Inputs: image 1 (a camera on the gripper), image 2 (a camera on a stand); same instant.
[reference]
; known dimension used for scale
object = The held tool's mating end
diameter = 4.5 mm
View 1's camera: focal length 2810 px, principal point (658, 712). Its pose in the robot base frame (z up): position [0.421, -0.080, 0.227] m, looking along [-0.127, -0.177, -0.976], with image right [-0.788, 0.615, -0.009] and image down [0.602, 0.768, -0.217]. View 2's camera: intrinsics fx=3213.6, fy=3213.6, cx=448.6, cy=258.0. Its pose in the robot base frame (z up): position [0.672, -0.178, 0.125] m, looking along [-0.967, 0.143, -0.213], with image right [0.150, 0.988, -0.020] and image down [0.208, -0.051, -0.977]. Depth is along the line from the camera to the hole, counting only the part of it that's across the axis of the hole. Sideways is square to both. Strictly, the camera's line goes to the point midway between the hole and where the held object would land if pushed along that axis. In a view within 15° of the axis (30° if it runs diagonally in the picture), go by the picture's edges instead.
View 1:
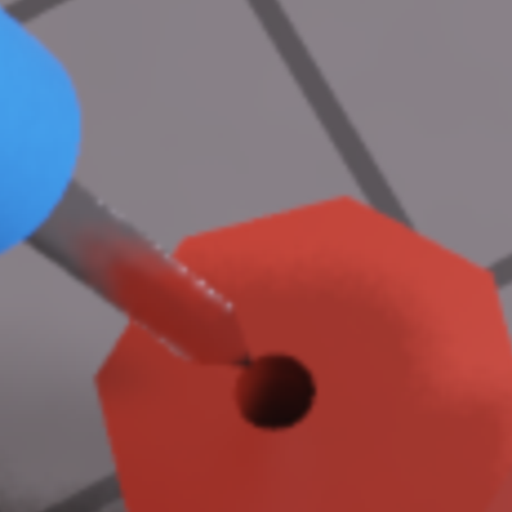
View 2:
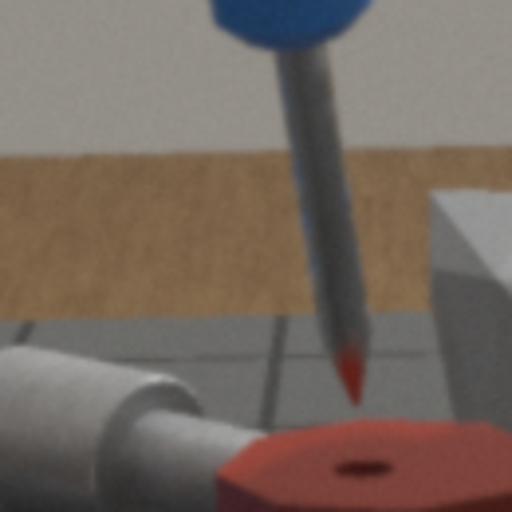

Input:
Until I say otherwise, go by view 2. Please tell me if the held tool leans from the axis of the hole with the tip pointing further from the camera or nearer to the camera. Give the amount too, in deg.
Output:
13 deg further

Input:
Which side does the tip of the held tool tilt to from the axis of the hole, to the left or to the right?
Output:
right

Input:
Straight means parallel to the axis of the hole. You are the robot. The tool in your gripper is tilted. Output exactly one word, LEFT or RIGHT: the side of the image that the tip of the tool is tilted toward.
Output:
RIGHT

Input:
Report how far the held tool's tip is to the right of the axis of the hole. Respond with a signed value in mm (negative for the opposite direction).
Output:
0

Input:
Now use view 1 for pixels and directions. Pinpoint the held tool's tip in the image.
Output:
(247, 362)

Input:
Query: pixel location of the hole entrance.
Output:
(274, 391)

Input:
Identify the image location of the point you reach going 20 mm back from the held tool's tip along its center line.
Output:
(110, 257)

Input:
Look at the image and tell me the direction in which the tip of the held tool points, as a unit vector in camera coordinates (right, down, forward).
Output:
[0.26, 0.19, 0.95]

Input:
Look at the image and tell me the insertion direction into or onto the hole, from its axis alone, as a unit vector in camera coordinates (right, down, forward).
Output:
[0.01, 0.22, 0.98]

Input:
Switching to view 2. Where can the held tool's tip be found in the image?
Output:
(356, 404)

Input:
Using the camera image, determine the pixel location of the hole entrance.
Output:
(363, 468)

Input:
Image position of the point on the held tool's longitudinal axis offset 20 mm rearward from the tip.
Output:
(323, 195)

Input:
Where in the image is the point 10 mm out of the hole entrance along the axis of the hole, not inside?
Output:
(360, 357)

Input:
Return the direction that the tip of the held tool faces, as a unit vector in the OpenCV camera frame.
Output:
[0.13, 0.89, 0.43]

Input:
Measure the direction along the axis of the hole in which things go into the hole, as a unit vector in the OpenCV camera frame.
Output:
[0.02, 0.98, 0.21]

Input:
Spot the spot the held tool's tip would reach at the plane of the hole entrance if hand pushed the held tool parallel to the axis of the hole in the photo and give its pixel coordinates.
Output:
(358, 471)

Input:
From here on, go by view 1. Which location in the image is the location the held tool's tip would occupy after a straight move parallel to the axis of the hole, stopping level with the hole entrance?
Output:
(261, 392)
